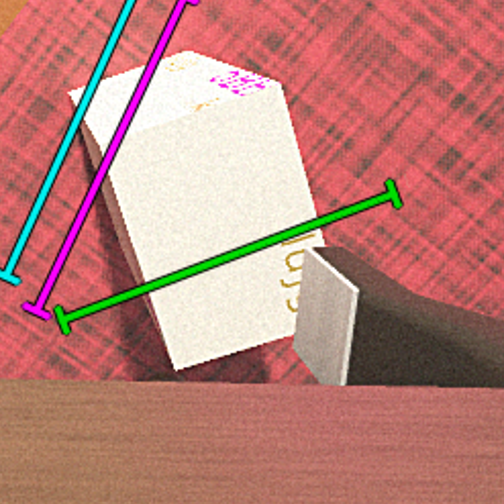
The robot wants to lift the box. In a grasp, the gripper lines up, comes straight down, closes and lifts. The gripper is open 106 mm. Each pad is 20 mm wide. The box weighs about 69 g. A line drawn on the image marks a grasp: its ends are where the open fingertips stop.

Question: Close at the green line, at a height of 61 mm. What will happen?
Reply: It's held firmly, and lifts cleanly.
